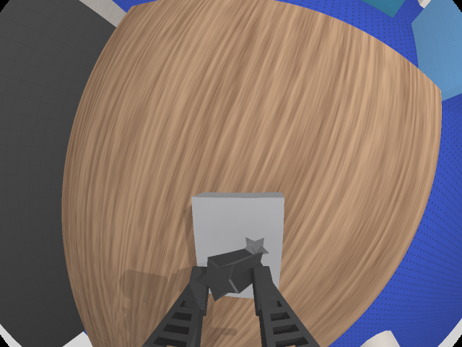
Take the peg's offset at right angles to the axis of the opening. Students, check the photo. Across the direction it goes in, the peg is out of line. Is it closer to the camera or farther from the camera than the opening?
Farther
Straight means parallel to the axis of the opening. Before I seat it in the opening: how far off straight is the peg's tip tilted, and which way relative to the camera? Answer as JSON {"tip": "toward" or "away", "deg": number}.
{"tip": "away", "deg": 18}
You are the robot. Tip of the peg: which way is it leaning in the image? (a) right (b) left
a
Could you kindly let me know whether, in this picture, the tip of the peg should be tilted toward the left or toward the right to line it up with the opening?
The tip should be tilted toward the left.
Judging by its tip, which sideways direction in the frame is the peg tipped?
Right
